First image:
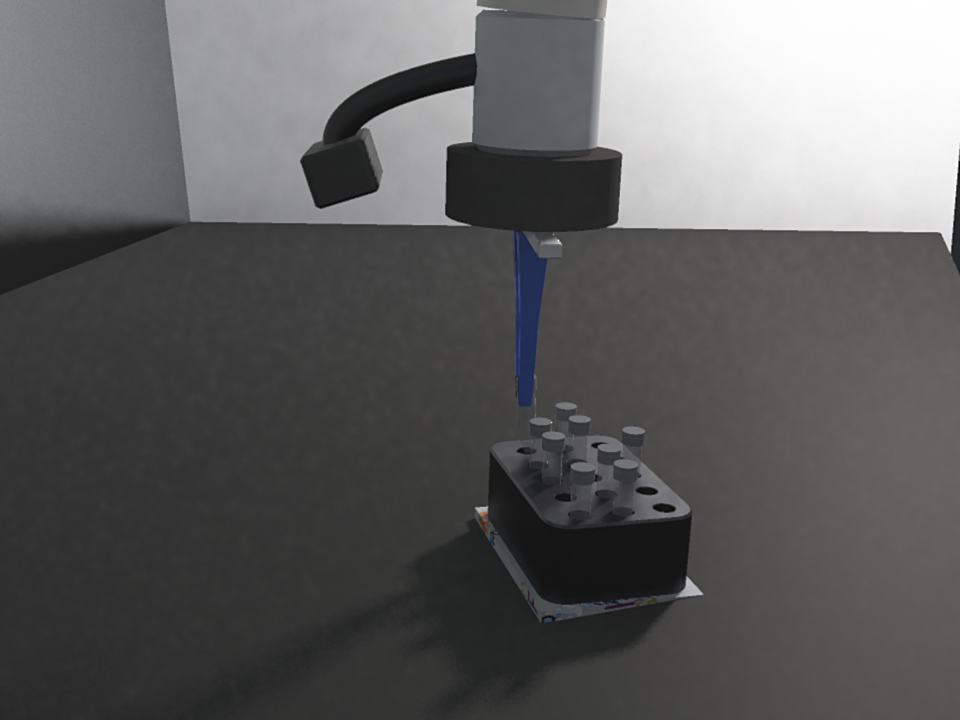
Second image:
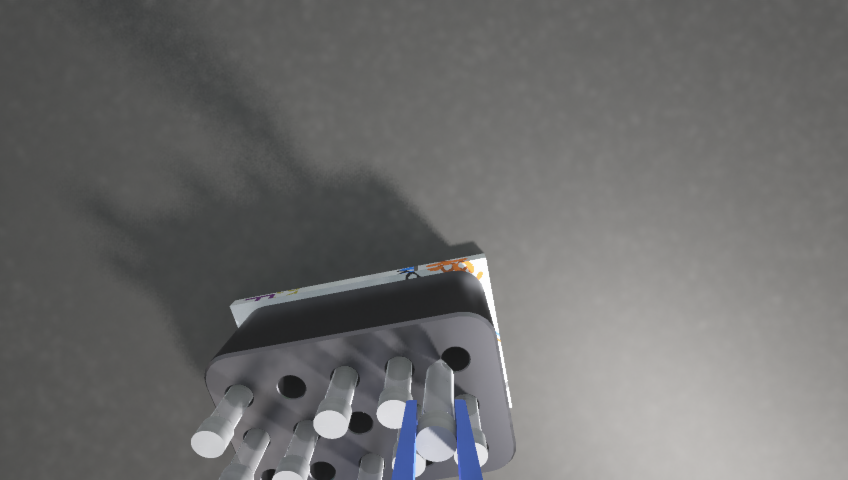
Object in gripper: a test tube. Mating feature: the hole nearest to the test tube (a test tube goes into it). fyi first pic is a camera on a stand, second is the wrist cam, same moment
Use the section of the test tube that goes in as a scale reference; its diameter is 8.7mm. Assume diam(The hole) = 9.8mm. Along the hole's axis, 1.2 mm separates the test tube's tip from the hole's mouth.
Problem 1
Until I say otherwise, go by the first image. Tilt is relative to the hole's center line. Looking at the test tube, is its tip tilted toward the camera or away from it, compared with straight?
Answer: away
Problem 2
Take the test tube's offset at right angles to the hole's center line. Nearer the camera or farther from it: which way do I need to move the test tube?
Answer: Farther from it.
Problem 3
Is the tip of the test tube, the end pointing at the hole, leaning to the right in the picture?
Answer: Yes
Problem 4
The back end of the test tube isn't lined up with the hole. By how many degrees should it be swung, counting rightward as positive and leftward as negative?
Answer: +4°
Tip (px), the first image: (527, 452)
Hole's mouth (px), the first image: (526, 450)
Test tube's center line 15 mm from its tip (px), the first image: (527, 423)
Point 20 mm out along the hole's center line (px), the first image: (528, 412)
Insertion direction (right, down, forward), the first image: [-0.03, 0.96, 0.28]
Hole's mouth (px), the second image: (455, 359)
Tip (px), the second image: (440, 362)
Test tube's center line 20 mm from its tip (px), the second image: (438, 397)
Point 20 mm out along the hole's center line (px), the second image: (459, 399)
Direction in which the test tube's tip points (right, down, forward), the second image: [0.07, -0.24, 0.97]
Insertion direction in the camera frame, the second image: [0.02, -0.31, 0.95]
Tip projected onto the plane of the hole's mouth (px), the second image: (440, 360)
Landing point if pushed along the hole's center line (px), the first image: (527, 454)
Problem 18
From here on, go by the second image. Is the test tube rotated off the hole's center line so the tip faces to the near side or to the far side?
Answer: Far side
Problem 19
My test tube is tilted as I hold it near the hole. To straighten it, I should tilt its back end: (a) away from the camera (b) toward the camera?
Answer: a
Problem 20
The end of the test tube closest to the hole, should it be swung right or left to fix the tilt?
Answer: It should be swung left.
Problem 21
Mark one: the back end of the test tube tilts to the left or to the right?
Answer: left
